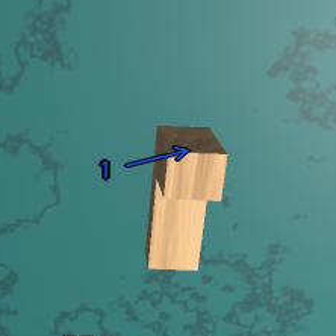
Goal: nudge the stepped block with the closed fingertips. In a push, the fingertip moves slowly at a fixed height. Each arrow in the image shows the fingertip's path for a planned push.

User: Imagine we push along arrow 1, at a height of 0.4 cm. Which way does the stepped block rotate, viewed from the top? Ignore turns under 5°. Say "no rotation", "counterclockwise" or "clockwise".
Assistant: clockwise
